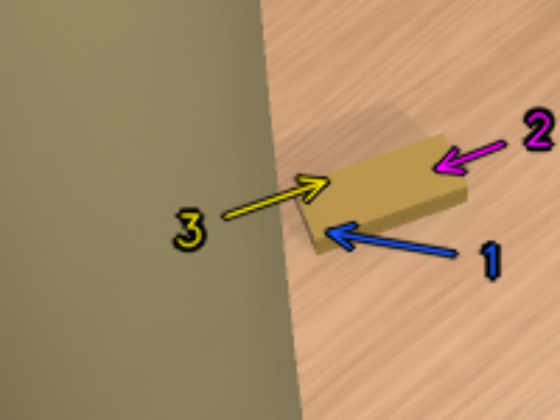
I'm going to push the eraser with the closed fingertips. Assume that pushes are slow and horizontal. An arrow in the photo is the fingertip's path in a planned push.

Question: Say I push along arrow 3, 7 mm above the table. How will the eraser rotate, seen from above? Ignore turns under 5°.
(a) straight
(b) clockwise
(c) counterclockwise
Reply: b
